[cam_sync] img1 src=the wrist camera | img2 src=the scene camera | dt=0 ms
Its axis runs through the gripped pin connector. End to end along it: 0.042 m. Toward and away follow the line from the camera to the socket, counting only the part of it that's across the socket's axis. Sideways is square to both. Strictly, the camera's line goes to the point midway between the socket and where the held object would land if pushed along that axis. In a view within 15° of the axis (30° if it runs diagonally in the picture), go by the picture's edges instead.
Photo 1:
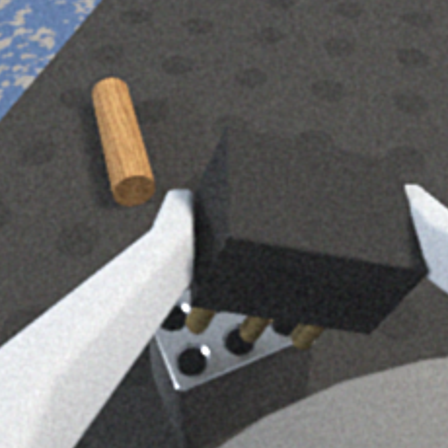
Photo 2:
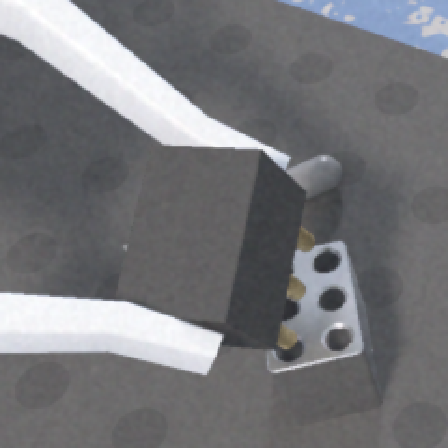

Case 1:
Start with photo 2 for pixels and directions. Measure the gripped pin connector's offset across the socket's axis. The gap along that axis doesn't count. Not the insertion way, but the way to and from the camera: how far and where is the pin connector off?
1 mm too close to the camera

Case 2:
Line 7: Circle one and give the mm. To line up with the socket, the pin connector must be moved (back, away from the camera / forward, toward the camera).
Back, away from the camera, 1 mm

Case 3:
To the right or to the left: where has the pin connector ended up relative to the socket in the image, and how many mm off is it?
To the left, 6 mm

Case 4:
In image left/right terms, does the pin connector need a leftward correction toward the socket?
No

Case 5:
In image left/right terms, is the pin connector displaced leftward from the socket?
Yes

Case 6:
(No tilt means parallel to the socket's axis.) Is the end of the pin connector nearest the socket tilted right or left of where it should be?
right

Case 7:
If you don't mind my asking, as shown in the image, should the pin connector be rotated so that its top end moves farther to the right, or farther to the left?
Its top end should move 15° farther to the right.

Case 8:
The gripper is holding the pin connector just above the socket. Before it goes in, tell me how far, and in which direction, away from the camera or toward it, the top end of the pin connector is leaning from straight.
11 degrees, toward the camera

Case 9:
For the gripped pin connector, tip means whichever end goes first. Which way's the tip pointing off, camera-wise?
Away from the camera.

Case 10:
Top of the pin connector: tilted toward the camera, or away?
Toward

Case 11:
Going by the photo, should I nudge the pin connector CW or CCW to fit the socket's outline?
Nudge it 23° CCW.

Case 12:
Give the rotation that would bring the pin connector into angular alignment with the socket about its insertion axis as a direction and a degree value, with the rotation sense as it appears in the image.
anticlockwise 23 deg
